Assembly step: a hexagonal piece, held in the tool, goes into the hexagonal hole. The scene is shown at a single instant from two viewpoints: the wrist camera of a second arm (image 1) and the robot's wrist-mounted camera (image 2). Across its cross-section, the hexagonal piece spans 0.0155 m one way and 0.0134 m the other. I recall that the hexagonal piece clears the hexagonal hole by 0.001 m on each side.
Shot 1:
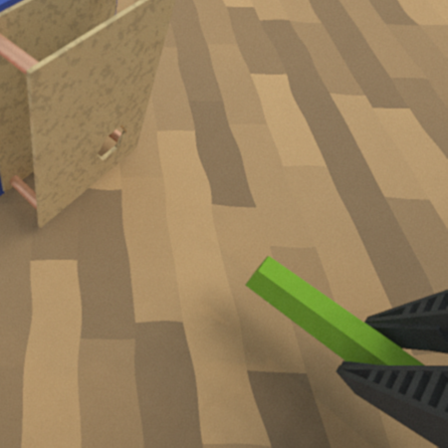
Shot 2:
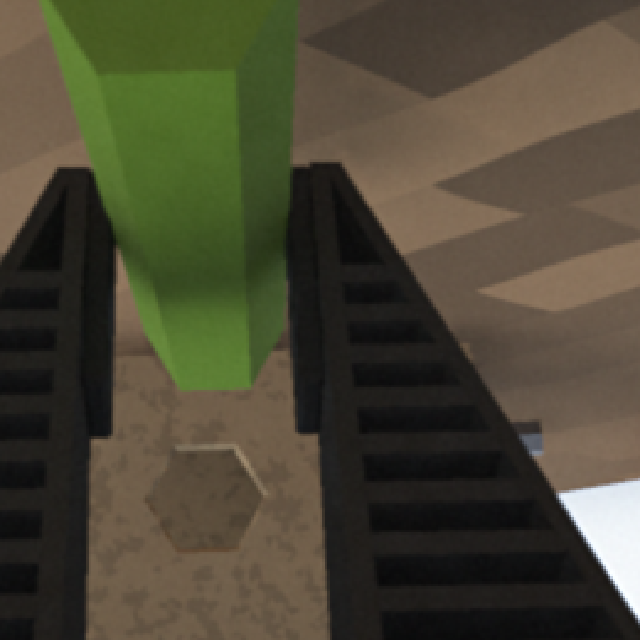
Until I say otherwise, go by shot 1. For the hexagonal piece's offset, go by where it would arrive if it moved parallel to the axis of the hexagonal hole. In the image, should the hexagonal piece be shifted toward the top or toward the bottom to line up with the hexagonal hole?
Toward the top

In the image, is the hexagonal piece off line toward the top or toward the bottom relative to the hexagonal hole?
Toward the bottom

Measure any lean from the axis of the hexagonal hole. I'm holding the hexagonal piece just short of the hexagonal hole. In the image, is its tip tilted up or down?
Down

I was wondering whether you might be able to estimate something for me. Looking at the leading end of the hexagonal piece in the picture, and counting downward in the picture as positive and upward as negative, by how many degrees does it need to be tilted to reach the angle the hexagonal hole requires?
-3°

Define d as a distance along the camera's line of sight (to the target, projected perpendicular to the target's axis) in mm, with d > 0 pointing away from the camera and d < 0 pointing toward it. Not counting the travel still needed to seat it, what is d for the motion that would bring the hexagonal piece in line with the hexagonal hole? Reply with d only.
-4.7

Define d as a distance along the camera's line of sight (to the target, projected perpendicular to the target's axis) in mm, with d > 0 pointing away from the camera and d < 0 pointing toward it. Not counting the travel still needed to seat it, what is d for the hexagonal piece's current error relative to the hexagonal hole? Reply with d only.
4.7

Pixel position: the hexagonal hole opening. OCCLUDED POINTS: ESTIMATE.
(112, 143)

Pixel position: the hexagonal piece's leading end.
(256, 270)

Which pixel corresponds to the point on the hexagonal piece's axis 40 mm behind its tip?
(373, 356)

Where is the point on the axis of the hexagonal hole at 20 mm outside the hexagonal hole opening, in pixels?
(148, 171)

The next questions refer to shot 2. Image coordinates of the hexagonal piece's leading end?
(214, 330)

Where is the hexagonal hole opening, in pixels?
(206, 497)

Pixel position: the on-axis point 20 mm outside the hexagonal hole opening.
(206, 473)

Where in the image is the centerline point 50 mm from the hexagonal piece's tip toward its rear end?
(195, 188)

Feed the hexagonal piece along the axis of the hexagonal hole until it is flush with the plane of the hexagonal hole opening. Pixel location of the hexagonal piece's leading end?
(213, 456)

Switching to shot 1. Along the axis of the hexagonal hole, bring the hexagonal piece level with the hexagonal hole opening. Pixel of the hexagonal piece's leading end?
(108, 153)

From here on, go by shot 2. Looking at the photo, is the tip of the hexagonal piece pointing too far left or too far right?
It's pointing too far right.

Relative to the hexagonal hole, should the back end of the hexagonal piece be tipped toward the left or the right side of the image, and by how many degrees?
Toward the right side, 2 degrees
